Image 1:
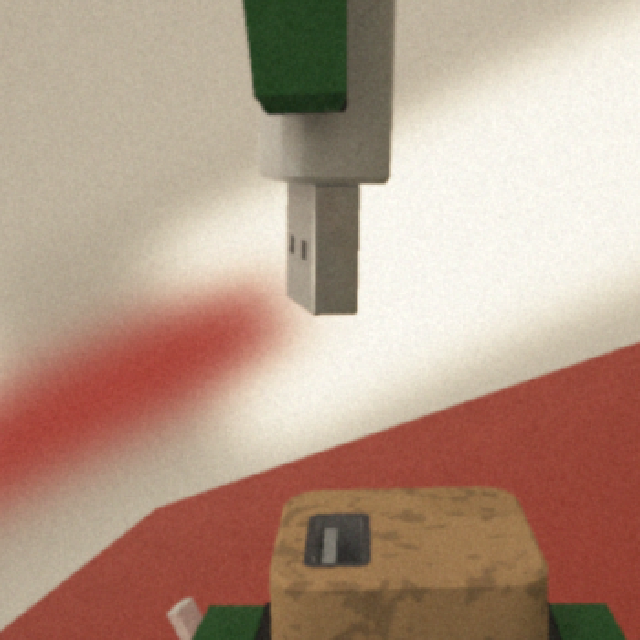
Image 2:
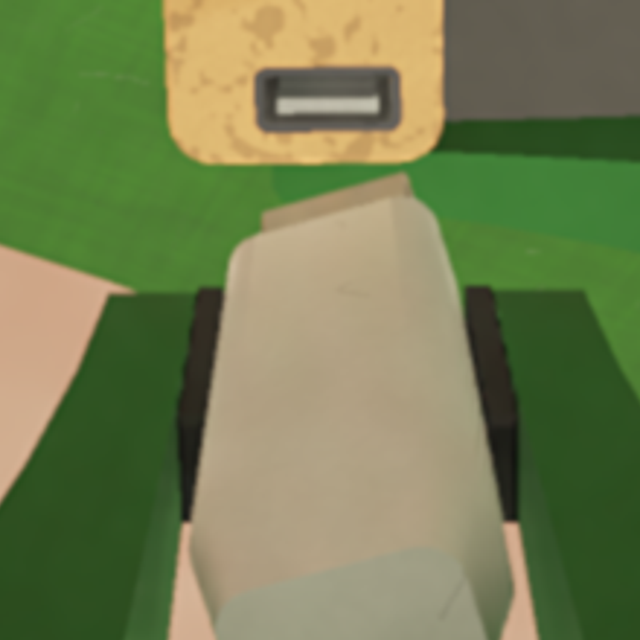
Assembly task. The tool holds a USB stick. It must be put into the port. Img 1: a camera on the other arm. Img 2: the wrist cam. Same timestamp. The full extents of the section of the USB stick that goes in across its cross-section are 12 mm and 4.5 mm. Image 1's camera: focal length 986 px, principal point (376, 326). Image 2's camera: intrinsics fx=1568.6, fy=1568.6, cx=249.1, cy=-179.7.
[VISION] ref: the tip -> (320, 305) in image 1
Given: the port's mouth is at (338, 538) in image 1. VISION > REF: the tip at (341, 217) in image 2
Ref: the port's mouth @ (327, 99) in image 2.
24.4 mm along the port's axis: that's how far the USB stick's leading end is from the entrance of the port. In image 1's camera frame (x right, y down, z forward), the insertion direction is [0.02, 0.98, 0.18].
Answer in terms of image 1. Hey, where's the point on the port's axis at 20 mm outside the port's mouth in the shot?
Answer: (333, 347)

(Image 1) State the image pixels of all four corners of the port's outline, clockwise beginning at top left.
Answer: (317, 517), (361, 516), (361, 562), (312, 563)

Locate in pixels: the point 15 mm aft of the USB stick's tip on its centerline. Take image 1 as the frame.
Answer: (322, 149)

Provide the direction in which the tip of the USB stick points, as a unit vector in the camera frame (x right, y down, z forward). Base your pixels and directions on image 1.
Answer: [-0.03, 0.98, 0.18]

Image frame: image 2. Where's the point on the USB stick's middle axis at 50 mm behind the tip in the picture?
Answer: (352, 603)

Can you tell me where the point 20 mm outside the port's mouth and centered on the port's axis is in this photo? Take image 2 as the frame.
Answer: (327, 182)

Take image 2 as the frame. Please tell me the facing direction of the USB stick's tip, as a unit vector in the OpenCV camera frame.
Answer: [0.05, -0.12, 0.99]

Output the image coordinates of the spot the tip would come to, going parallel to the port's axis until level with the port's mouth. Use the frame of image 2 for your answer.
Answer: (339, 110)

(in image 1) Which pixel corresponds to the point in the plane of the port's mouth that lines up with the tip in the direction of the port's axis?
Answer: (327, 542)

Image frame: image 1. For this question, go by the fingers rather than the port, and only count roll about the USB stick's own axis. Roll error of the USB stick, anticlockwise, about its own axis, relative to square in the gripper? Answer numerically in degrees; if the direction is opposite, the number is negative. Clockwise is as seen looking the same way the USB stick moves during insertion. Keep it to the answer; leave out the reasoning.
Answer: +16

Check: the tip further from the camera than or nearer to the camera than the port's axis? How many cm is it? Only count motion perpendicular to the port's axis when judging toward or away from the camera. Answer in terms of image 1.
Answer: nearer, 0.10 cm

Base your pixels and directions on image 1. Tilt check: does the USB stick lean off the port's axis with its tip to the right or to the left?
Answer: left

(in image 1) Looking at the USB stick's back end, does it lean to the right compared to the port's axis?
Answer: yes

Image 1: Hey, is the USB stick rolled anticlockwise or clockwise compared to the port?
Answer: anticlockwise

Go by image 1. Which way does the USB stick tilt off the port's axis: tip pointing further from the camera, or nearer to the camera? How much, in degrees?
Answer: 0°

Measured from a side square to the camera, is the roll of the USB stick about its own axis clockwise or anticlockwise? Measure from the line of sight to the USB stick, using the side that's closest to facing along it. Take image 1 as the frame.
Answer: anticlockwise

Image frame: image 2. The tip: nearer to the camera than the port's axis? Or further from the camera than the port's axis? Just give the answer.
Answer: further
